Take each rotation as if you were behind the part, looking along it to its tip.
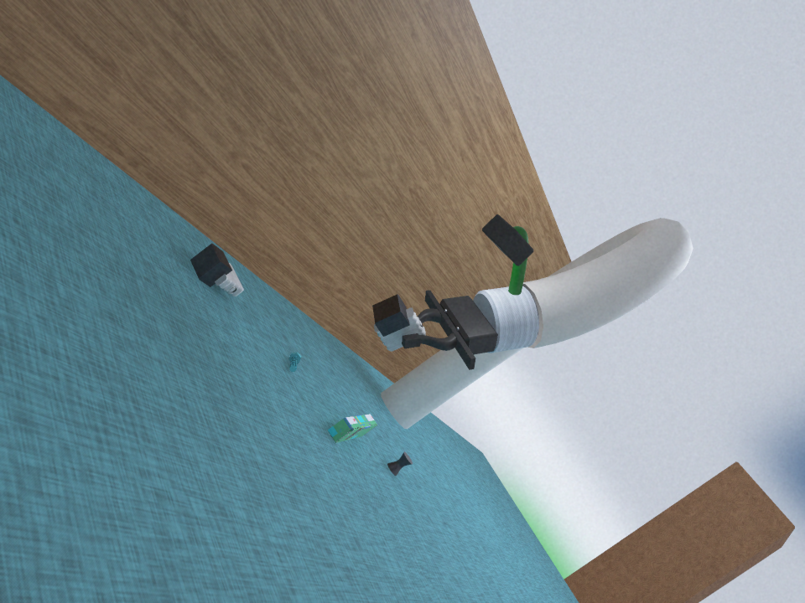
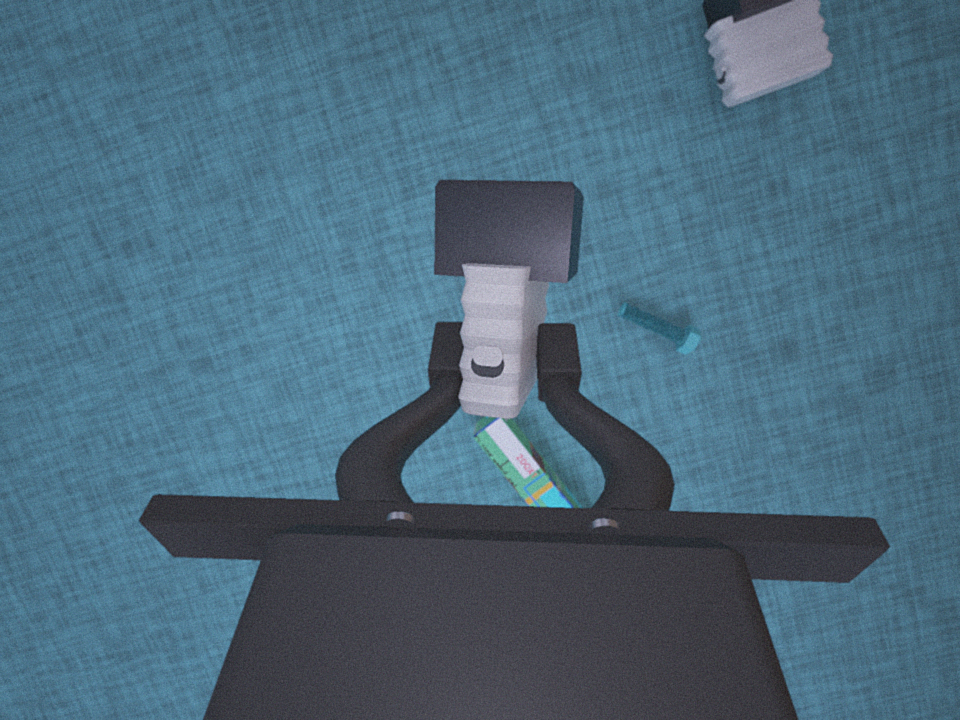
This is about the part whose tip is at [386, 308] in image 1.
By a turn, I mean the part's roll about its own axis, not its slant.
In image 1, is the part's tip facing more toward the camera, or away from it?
Toward

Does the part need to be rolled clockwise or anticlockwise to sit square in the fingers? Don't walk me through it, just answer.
Clockwise
